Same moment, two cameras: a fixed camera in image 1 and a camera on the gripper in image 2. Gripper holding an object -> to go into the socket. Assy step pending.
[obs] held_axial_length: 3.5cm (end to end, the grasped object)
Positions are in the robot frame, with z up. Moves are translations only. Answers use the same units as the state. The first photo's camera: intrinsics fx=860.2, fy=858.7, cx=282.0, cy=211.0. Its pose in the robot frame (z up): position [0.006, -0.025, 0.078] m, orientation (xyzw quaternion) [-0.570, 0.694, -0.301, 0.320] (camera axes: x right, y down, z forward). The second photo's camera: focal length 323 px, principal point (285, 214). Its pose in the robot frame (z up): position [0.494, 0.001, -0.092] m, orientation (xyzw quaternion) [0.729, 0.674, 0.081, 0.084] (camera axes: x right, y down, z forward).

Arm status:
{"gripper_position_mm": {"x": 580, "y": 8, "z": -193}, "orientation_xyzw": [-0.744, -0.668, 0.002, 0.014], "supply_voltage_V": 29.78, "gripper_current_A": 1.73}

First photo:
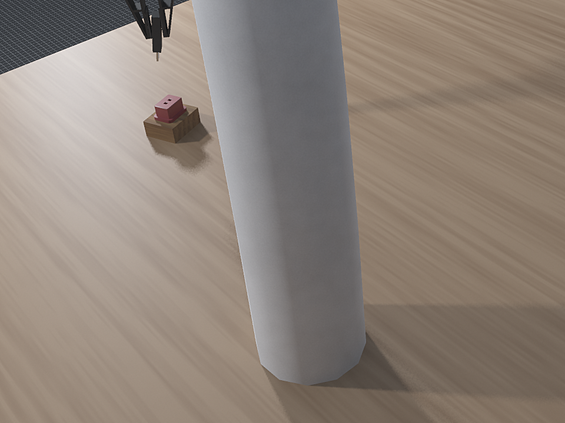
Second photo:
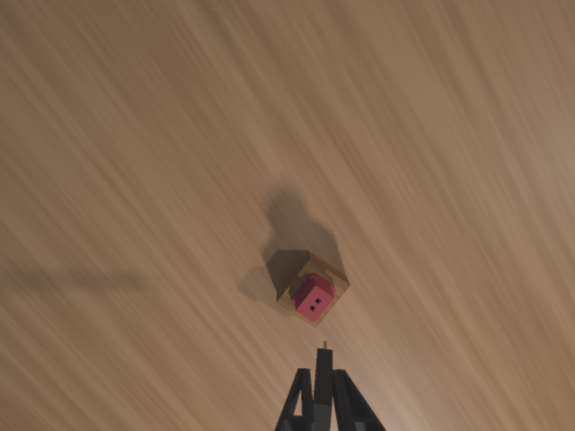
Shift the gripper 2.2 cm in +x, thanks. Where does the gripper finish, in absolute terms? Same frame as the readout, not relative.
{"x": 602, "y": 8, "z": -193}
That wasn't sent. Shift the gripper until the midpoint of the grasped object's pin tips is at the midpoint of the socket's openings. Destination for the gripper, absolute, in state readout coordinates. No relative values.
{"x": 580, "y": 7, "z": -229}
